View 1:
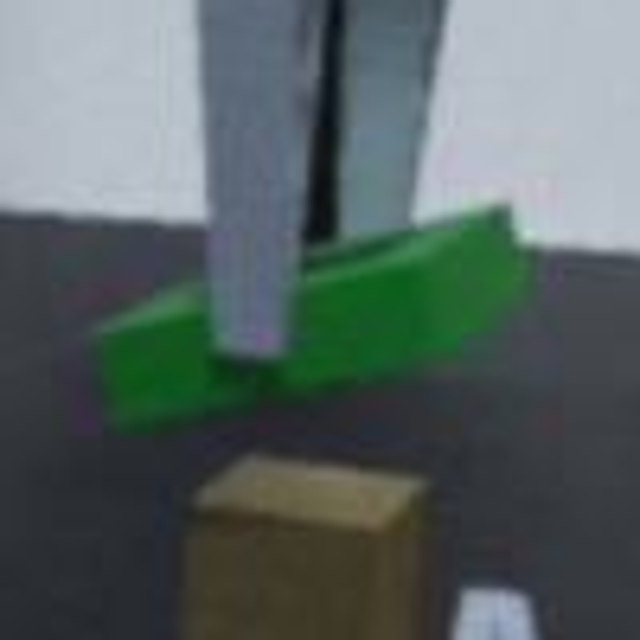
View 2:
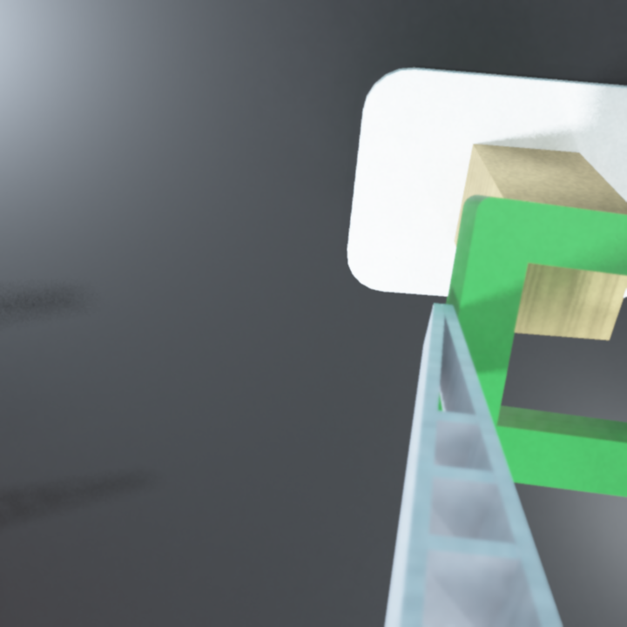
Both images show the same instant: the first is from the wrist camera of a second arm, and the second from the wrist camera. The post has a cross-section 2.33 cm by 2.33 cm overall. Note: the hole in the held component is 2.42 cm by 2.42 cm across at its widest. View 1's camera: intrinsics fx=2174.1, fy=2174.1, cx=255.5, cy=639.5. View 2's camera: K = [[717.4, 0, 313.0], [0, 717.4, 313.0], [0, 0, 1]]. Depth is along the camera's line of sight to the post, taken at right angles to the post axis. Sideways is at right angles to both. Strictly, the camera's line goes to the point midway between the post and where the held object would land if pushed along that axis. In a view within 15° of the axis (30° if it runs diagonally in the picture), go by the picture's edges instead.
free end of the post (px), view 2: (562, 279)
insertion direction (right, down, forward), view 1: [-0.06, 0.94, 0.33]
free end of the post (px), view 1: (311, 491)
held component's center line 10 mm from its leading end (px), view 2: (593, 356)
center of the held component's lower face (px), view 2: (570, 340)

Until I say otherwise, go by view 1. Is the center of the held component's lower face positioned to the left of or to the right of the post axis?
right

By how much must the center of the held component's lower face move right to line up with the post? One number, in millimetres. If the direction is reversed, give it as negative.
-1.0
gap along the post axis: 17.6 mm
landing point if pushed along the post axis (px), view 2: (542, 287)
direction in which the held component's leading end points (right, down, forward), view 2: [0.01, -0.19, 0.98]

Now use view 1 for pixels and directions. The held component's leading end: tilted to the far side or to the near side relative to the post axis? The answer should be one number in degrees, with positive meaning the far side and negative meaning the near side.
-4

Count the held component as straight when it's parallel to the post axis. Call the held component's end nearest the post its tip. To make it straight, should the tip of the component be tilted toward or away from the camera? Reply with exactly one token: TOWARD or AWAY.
AWAY

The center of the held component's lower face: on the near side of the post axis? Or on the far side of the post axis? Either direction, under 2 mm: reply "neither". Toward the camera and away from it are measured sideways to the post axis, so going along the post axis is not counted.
near side
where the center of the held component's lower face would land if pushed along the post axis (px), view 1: (318, 499)
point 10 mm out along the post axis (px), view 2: (579, 307)
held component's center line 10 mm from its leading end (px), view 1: (307, 271)
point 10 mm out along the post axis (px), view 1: (316, 410)

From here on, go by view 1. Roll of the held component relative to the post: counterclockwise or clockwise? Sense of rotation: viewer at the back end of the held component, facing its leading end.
clockwise
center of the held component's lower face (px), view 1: (329, 354)

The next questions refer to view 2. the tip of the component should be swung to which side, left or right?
right

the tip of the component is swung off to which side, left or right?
left
